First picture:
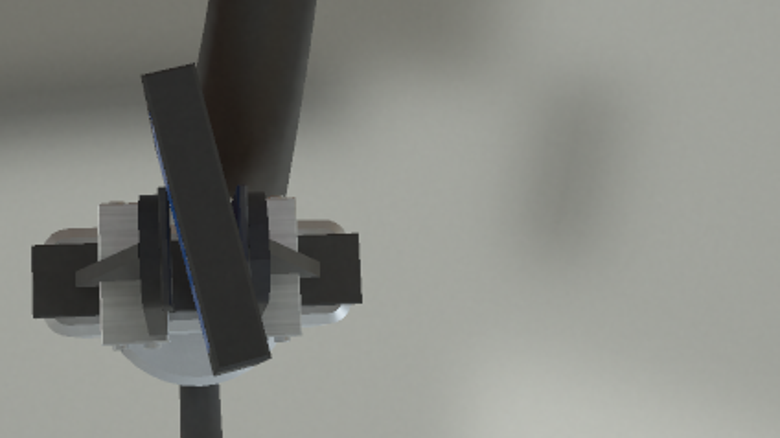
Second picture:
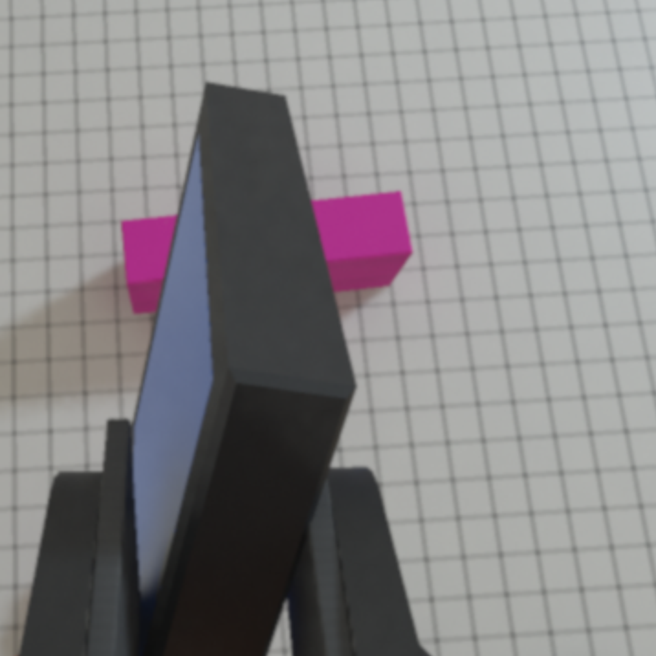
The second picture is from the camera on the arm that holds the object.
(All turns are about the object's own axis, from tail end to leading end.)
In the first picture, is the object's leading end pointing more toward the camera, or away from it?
toward
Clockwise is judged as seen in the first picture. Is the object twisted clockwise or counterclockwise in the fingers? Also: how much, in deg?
12° counterclockwise
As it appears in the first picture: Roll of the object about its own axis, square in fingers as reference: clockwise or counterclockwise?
counterclockwise
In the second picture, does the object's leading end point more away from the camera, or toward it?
away
